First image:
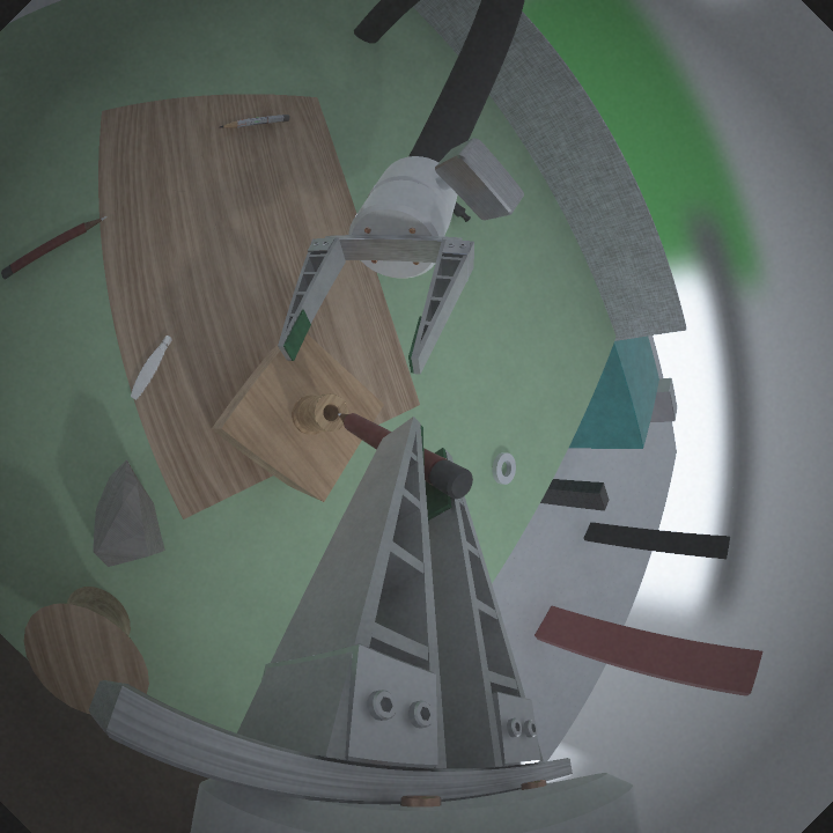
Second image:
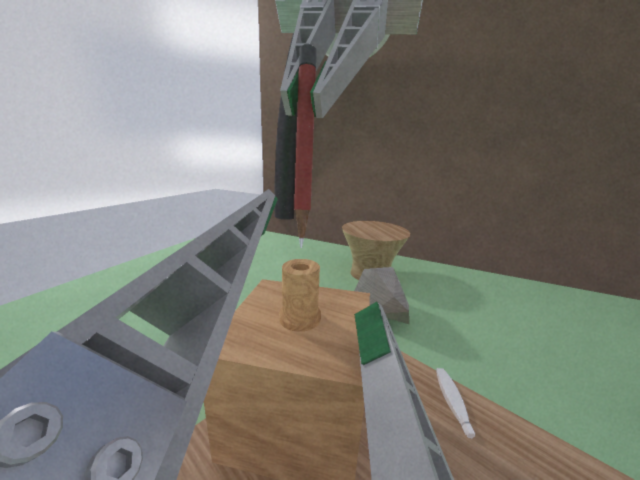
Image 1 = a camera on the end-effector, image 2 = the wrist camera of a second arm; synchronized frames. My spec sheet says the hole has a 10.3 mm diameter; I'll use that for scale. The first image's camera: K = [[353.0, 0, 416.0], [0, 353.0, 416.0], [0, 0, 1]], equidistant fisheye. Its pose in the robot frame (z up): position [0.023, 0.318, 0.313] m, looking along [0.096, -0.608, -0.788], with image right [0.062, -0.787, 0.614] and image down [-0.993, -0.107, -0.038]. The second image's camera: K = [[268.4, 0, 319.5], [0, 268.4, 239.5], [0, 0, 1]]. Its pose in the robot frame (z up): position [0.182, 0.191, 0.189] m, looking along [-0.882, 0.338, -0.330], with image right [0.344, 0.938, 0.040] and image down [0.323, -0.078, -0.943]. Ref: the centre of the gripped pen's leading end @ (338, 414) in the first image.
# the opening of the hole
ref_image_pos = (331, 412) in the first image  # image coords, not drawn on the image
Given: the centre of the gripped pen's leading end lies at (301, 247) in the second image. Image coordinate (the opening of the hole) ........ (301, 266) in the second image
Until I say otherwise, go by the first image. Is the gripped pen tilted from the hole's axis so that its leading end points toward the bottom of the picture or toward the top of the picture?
Up
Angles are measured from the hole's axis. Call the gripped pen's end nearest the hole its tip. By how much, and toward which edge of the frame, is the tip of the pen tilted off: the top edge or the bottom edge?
12.4° toward the top edge
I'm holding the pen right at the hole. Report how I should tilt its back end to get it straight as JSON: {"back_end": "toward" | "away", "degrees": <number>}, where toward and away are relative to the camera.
{"back_end": "away", "degrees": 8.0}
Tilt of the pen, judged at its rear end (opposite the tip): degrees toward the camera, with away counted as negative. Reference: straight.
8.0°
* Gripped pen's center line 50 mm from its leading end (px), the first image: (374, 435)
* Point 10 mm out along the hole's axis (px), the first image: (338, 411)
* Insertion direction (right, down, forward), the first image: [-0.61, 0.04, 0.79]
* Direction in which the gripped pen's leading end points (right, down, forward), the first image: [-0.51, -0.19, 0.84]
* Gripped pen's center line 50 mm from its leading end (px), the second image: (304, 161)
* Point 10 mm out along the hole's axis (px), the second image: (301, 250)
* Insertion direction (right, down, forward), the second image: [-0.04, 0.94, 0.33]
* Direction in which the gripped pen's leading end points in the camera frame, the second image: [-0.04, 1.00, 0.08]
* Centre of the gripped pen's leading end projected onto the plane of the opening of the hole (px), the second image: (300, 264)
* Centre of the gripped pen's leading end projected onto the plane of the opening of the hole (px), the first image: (330, 415)
